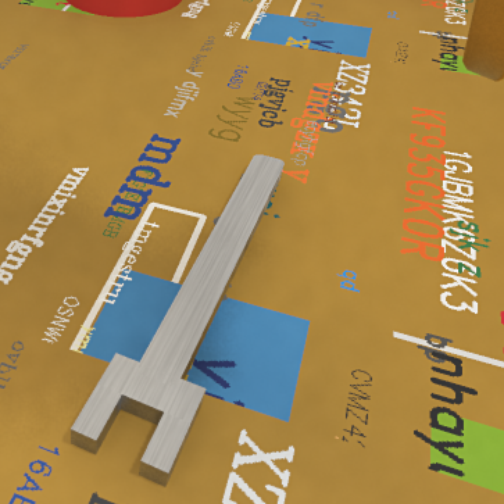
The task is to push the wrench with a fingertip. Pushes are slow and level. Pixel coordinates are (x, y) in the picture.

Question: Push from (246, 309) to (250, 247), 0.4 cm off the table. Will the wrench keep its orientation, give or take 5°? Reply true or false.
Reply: true
